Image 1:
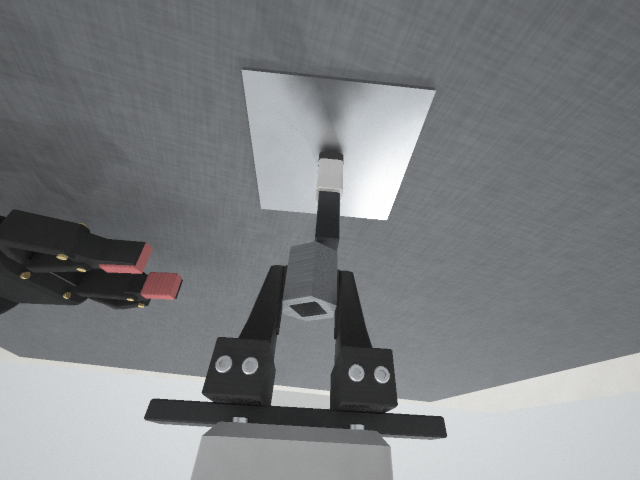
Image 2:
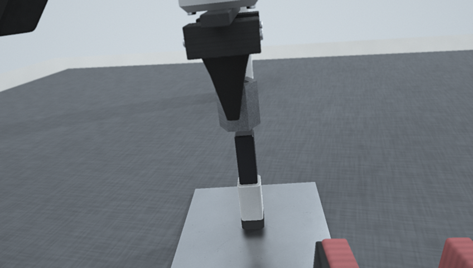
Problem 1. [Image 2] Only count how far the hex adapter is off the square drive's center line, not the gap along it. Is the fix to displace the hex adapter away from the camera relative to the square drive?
Yes
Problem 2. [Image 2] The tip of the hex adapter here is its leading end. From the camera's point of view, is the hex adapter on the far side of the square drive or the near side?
The near side
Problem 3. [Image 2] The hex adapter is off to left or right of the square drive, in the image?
Left
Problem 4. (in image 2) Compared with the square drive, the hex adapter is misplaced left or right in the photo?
Left
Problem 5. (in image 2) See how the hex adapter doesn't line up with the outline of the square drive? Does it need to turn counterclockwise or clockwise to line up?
clockwise
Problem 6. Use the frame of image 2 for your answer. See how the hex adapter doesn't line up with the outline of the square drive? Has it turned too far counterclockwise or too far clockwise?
counterclockwise
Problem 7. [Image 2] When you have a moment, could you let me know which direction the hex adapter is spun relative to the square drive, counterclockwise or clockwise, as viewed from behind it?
Counterclockwise
